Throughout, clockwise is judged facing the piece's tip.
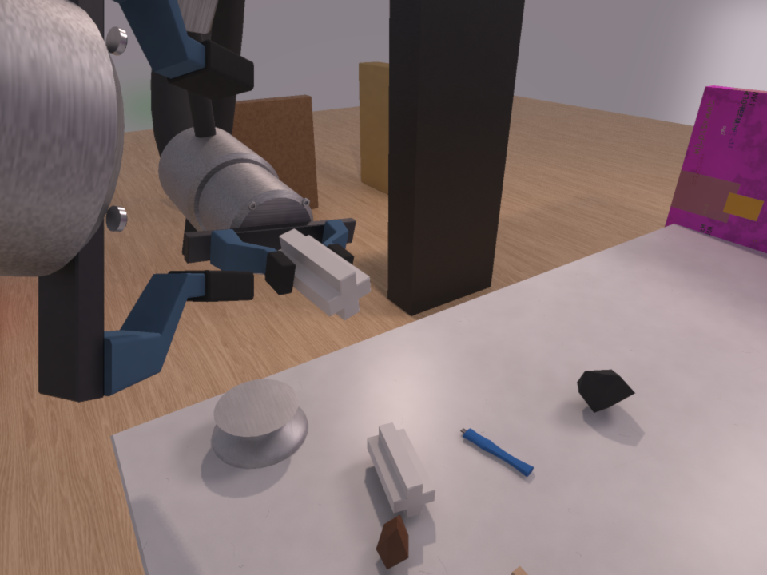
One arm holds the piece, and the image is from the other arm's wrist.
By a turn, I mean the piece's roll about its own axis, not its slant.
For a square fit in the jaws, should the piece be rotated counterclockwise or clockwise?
clockwise
